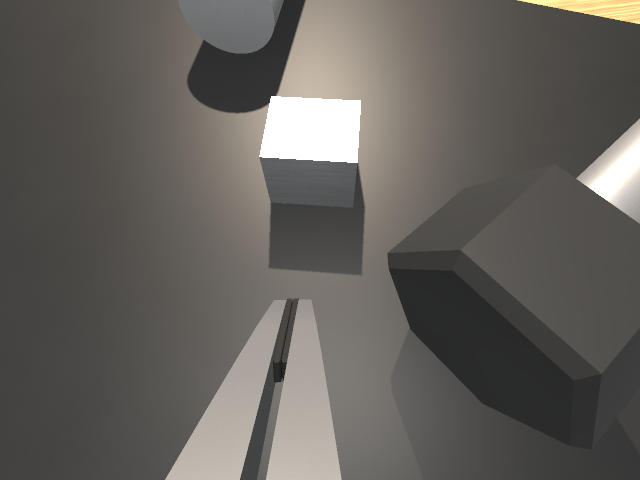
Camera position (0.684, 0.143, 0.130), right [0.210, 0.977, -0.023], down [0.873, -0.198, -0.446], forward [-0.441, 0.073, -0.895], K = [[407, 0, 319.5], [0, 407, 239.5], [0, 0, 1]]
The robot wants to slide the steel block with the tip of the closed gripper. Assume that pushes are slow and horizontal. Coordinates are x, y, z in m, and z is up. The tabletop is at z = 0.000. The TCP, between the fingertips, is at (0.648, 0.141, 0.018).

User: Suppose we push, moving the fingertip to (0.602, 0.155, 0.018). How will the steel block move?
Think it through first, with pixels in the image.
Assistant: The push goes from (293, 306) to (310, 167).
In the image, it goes mostly up.
The center of mass is at (313, 154). Projected to the push's height, it's at (313, 146).
The push's line passes through the center of mass.
Pushing up, through the center of mass, slides it with almost no turn.
Answer: It slides along with almost no turn.

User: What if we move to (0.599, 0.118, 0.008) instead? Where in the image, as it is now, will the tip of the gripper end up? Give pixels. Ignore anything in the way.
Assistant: (206, 197)

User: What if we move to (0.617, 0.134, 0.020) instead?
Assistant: (252, 214)
